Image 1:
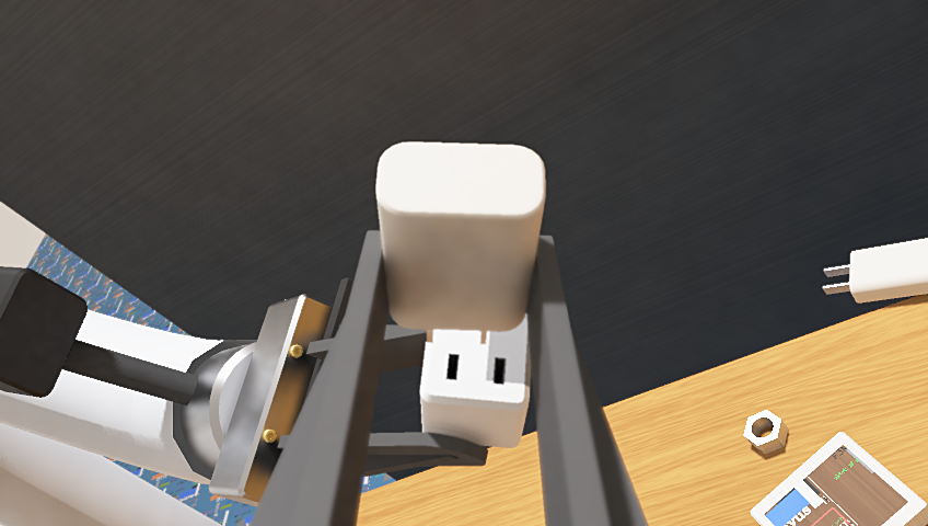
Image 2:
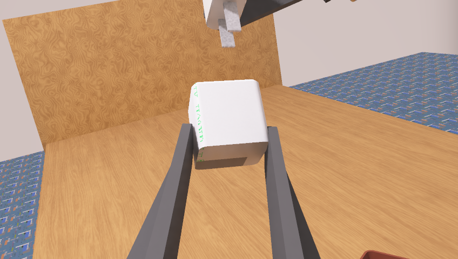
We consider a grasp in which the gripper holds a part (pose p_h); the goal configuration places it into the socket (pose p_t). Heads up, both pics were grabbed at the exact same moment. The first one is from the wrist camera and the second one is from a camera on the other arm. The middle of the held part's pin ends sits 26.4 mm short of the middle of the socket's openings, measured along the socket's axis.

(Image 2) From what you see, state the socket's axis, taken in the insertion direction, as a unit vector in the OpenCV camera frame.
[0.14, 0.91, -0.38]
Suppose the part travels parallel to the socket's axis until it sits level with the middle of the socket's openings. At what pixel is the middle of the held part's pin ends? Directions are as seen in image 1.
(455, 378)
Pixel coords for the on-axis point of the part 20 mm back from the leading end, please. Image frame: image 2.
(225, 6)
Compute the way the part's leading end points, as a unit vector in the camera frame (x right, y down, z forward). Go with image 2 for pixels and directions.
[0.14, 0.91, -0.38]
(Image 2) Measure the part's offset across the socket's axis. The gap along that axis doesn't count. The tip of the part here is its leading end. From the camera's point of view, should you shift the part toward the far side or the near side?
The far side
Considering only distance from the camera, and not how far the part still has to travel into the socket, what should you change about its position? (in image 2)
Move it farther from the camera
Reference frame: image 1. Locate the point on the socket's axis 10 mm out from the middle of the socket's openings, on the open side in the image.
(477, 352)
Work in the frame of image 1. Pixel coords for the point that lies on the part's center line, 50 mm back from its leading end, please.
(460, 213)
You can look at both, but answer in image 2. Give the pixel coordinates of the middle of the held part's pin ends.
(231, 39)
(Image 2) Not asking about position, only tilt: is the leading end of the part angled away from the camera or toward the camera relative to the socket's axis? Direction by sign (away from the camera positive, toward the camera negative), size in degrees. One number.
0.0
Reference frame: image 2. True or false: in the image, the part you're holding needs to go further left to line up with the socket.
True
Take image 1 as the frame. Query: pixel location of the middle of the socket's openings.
(476, 368)
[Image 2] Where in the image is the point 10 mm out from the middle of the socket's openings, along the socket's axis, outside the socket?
(228, 75)
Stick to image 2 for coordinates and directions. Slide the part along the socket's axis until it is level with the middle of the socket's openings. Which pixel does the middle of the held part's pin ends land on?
(240, 88)
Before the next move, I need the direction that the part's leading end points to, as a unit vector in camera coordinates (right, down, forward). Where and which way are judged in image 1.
[-0.02, 0.53, 0.85]
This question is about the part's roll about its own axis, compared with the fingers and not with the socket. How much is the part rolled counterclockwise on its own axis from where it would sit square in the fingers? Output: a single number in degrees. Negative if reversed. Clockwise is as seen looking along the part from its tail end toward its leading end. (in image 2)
0.0
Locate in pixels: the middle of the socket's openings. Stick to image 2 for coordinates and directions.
(231, 94)
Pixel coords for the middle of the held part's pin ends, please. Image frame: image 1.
(456, 333)
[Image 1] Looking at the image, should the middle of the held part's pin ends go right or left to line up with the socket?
Right
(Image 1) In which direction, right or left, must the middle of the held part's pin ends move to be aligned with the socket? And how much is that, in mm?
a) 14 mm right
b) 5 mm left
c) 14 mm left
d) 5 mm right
d
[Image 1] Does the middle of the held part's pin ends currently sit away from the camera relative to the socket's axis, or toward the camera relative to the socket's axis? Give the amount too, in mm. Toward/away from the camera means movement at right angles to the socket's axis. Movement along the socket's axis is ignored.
Toward, 3 mm
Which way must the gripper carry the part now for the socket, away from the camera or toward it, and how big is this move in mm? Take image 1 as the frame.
Away from the camera, 3 mm.
